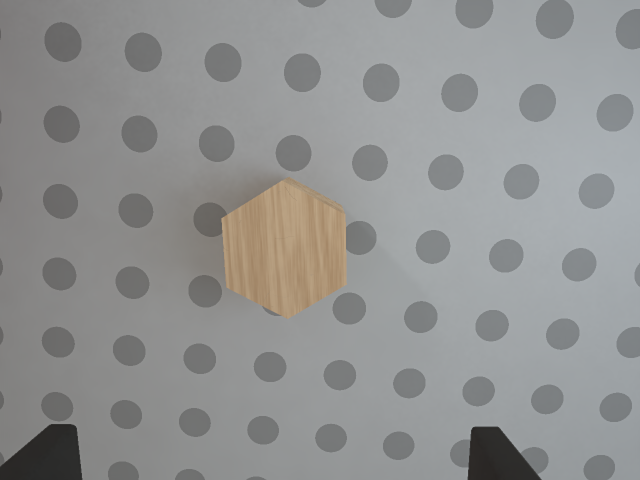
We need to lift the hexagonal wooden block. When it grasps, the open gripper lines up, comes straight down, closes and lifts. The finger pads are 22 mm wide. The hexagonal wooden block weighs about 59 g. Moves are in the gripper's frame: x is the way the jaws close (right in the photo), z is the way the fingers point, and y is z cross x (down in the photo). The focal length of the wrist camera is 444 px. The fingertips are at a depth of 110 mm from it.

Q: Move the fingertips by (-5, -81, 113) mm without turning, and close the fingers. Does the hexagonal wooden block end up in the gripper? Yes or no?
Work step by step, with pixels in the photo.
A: Open fingertips: (183, 143) and (390, 144)
Their height above the table: 18 mm
Way in: clear.
Between the pads: nothing. They close 5 mm to the side of it.
Answer: No

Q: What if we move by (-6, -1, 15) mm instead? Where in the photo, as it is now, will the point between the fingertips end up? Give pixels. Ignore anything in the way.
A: (257, 427)

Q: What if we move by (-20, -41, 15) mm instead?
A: (202, 286)

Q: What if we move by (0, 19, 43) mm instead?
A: (288, 429)
